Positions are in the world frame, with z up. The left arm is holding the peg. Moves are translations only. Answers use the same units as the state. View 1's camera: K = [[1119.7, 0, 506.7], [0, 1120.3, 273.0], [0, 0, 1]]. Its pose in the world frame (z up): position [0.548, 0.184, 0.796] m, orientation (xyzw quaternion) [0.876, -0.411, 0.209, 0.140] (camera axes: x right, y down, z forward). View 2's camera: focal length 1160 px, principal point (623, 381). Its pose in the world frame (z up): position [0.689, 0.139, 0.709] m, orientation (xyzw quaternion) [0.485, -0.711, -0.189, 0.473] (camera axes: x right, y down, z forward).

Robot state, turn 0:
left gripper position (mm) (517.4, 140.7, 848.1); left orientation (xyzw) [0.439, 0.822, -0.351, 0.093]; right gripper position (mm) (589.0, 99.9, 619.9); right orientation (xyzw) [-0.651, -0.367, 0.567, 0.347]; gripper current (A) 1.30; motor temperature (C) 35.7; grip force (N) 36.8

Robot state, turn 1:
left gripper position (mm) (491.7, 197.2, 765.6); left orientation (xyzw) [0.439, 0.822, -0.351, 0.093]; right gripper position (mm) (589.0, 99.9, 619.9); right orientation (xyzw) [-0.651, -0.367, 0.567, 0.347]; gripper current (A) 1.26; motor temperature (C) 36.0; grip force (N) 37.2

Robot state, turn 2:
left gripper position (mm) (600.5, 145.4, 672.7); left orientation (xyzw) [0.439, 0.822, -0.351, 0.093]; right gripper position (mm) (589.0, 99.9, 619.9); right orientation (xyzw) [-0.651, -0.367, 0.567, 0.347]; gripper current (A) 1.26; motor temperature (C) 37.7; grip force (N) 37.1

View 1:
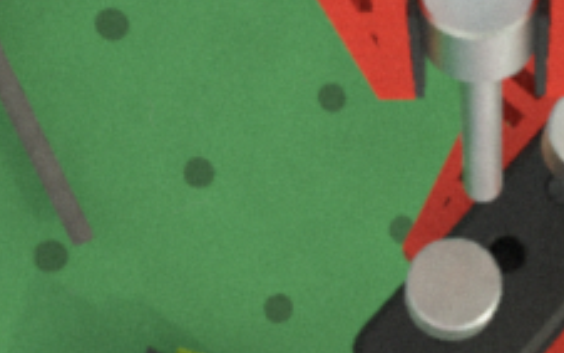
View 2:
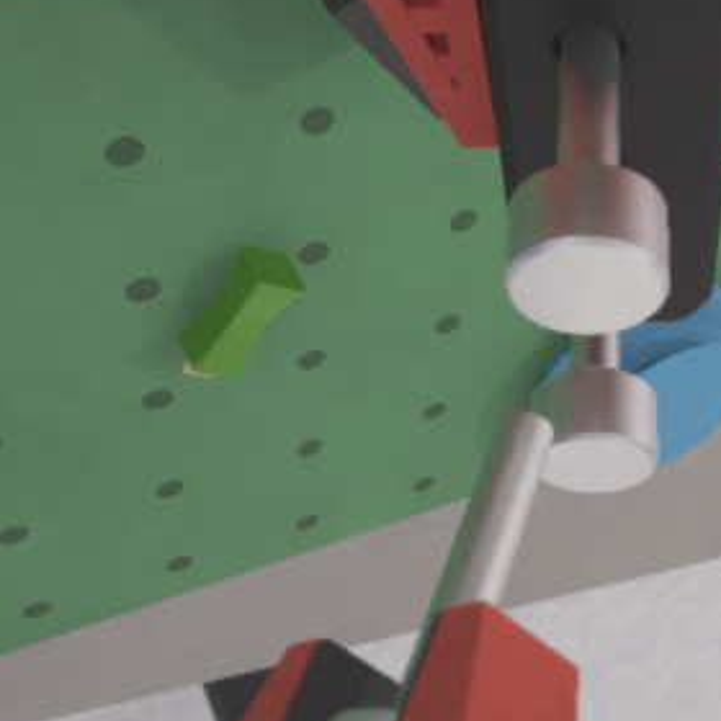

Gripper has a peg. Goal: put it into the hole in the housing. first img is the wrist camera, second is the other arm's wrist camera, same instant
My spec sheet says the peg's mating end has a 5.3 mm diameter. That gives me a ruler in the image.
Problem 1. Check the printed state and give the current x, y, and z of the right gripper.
(589.0, 99.9, 619.9)
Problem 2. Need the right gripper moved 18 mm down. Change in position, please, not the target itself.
(0.0, 0.0, -18.0)
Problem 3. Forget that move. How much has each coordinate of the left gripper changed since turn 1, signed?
(108.8, -51.8, -92.9)
